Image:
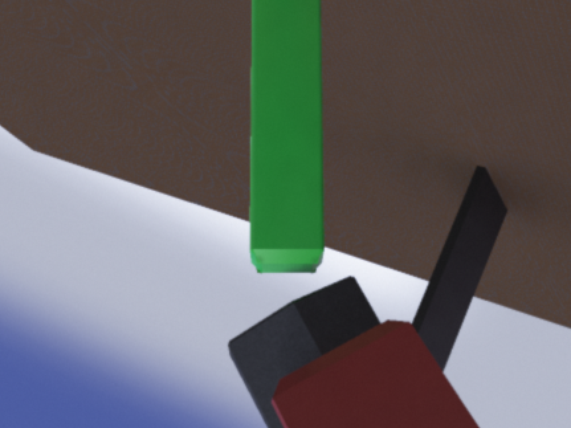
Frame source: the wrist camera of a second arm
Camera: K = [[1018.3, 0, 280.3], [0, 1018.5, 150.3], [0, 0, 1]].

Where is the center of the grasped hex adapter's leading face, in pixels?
(288, 314)
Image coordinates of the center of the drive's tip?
(286, 268)
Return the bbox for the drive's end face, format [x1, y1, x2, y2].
[256, 262, 318, 274]
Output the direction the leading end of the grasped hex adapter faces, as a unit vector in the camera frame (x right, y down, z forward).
[-0.48, -0.84, 0.26]
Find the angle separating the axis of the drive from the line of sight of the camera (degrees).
79°
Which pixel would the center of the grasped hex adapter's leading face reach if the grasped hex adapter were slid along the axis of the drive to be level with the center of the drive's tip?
(288, 280)
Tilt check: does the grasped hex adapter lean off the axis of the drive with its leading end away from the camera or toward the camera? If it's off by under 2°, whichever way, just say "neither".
neither
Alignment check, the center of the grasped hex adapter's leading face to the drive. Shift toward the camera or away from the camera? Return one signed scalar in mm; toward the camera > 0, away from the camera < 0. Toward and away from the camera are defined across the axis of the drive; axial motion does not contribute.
6
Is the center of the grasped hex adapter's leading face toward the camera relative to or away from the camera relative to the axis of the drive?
Away
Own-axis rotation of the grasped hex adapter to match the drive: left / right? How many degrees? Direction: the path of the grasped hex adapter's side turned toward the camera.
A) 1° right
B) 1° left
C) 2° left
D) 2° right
C
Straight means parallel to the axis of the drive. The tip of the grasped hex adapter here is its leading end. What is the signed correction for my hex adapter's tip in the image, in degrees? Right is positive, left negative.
29°
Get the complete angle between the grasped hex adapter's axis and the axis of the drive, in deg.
29°
